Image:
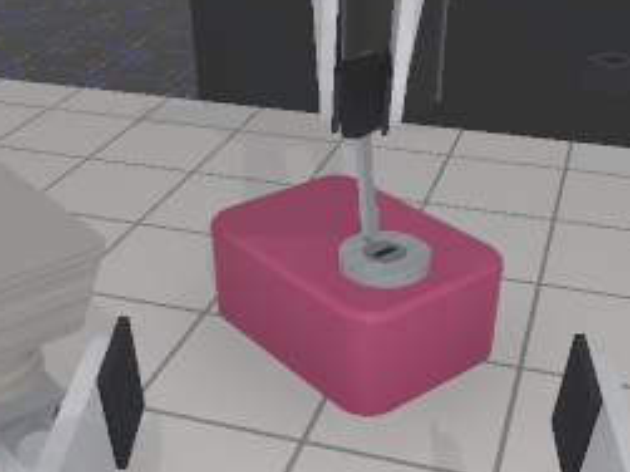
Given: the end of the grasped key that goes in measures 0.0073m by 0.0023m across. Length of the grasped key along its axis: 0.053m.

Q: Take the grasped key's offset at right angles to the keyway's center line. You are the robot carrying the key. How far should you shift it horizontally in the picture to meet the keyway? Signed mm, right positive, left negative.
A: +3.9 mm

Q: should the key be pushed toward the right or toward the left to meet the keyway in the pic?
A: toward the right
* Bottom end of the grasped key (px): (371, 242)

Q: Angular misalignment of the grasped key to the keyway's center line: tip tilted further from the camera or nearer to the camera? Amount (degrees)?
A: 9° nearer
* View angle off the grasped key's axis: 71°

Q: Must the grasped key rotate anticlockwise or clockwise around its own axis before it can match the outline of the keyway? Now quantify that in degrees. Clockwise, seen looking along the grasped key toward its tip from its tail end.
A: Hard to tell from this view: somewhere between 61° clockwise and 13° clockwise. I'd look again from closer, or from another side.

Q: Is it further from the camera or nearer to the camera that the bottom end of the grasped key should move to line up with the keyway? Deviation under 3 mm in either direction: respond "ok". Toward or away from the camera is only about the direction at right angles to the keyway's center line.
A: Nearer

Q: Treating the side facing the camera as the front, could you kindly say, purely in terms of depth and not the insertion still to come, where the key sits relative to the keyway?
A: Behind it
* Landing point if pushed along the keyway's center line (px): (371, 244)
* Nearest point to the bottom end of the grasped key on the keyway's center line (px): (384, 249)

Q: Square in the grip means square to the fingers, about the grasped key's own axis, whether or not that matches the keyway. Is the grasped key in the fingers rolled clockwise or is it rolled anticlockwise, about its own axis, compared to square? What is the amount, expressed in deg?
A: Hard to tell from this view: somewhere between 43° clockwise and 5° anticlockwise. I'd look again from closer, or from another side.

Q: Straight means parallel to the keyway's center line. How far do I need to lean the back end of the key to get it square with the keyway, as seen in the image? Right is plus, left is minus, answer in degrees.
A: 6°

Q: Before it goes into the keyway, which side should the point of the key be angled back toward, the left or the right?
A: It should be angled back toward the left.
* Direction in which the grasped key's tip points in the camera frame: [0.09, 0.88, 0.46]
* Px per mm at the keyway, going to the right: 3.4

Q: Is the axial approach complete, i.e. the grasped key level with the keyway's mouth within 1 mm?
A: Yes
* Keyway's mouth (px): (384, 252)
